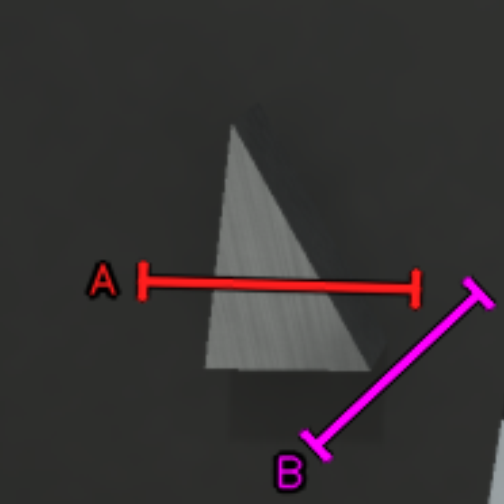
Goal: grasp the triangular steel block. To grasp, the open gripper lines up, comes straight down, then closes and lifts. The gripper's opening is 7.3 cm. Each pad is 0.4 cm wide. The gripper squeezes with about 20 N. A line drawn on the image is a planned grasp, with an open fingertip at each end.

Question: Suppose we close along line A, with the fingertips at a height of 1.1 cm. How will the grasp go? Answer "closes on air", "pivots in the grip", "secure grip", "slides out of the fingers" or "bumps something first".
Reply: secure grip
